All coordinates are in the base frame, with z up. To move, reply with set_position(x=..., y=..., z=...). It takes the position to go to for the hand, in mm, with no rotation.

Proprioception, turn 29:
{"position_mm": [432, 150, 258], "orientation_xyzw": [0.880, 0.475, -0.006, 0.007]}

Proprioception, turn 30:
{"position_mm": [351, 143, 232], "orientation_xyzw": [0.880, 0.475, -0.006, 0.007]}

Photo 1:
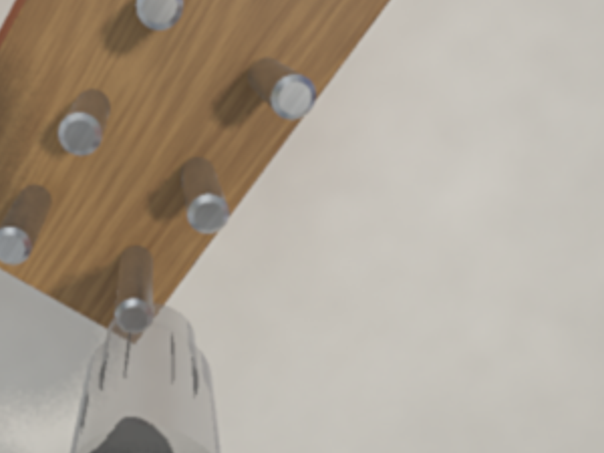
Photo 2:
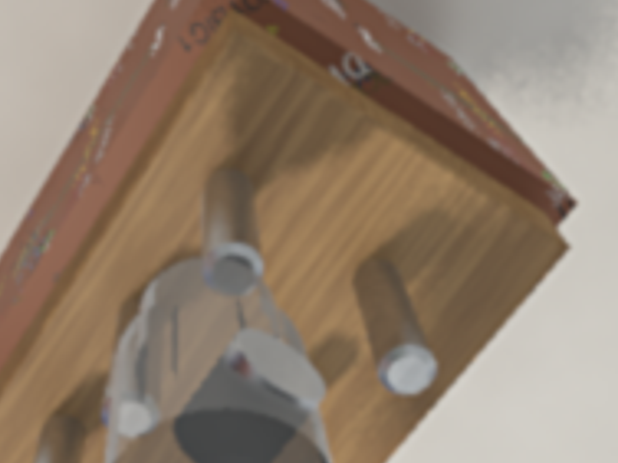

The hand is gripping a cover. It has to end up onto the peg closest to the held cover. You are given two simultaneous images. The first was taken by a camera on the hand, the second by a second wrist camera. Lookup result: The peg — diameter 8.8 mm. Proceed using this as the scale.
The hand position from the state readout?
[351, 143, 232]
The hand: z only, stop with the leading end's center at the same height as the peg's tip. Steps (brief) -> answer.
Now at [351, 143, 232]
Move by [0, 0, -11]
x: 351 + 0 = 351
y: 143 + 0 = 143
z: 232 - 11 = 221
Final answer: set_position(x=351, y=143, z=221)
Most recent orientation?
[0.880, 0.475, -0.006, 0.007]
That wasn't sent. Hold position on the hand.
set_position(x=351, y=143, z=232)
